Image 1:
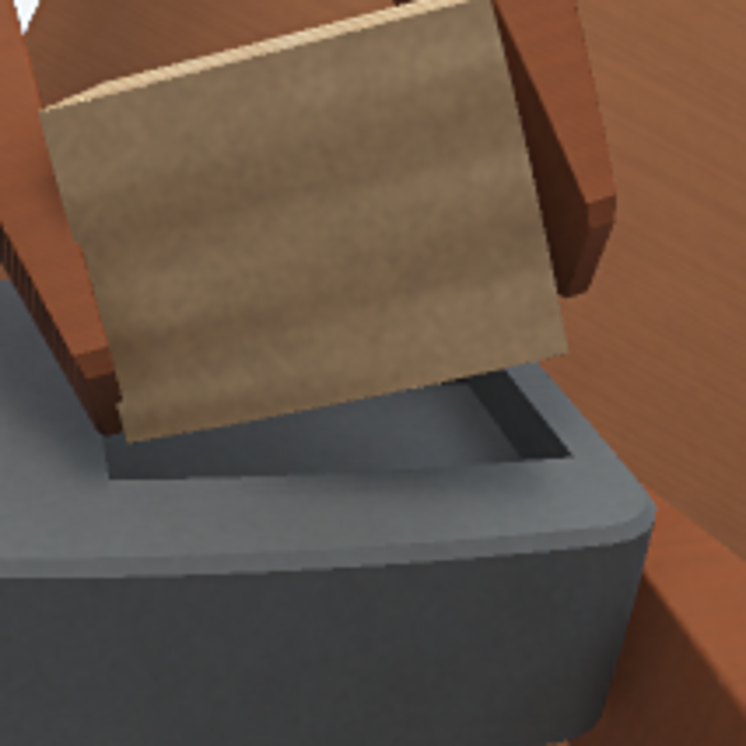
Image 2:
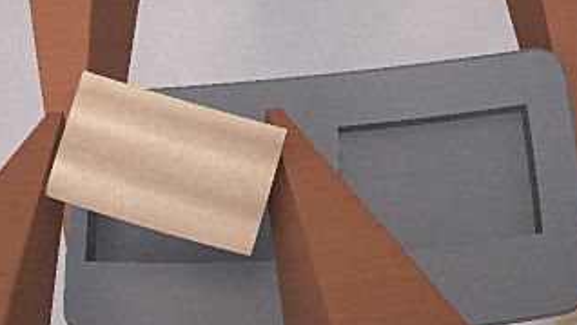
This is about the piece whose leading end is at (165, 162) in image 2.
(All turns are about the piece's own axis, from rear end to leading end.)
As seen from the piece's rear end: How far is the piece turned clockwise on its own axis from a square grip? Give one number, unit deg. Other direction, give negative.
+17
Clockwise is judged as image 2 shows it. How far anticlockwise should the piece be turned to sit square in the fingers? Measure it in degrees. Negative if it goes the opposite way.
+17
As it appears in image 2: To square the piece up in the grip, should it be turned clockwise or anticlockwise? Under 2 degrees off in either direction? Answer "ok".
anticlockwise
